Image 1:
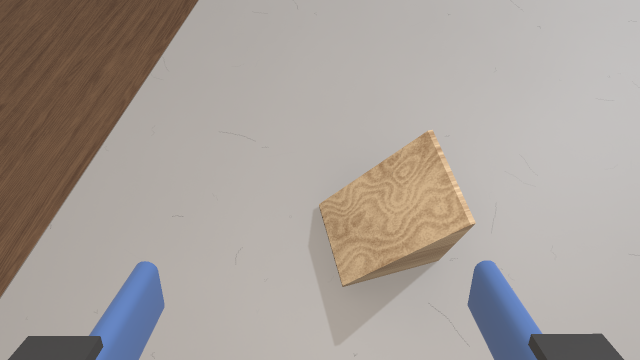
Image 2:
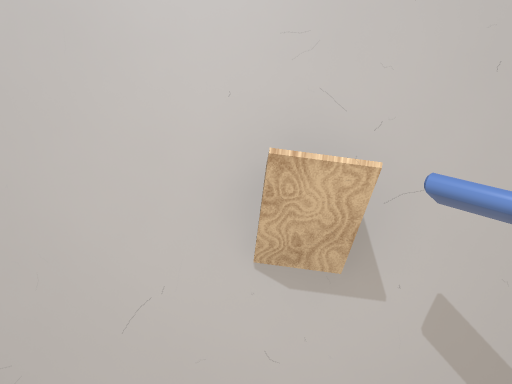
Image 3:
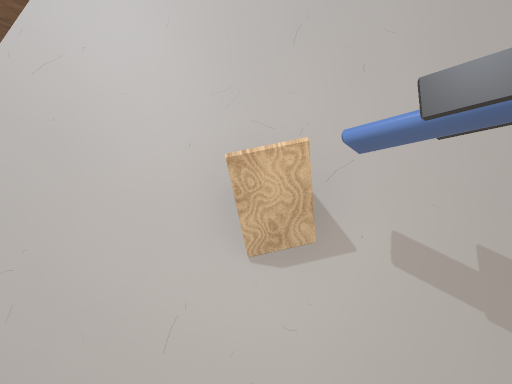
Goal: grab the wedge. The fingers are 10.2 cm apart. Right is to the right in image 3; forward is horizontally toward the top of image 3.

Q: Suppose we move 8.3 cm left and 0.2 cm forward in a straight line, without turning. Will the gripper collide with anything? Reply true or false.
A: true
